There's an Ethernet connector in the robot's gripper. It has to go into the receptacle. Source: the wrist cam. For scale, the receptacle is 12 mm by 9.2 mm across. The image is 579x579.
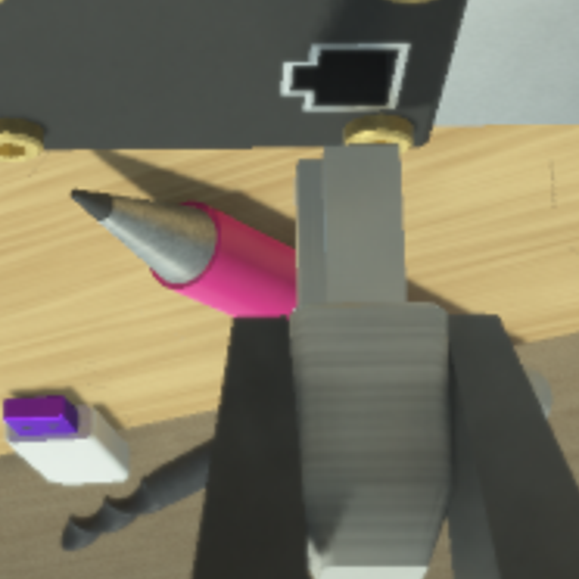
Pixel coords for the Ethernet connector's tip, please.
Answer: (356, 168)
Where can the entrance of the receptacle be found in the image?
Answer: (354, 77)
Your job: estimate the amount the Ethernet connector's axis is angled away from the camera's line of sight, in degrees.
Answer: 67.2°
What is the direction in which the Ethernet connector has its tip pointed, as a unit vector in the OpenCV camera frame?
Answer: [0.00, -0.95, 0.31]
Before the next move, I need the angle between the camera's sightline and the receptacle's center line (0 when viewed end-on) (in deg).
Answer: 64.5°
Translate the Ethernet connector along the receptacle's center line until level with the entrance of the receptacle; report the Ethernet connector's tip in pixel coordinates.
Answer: (353, 88)
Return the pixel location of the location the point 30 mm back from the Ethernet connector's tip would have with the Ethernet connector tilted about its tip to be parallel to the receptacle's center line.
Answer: (368, 495)
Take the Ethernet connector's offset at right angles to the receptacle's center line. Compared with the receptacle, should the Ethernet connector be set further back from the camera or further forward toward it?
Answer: Further forward
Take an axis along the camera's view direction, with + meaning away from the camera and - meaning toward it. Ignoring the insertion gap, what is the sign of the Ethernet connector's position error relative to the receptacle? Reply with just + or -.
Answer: +
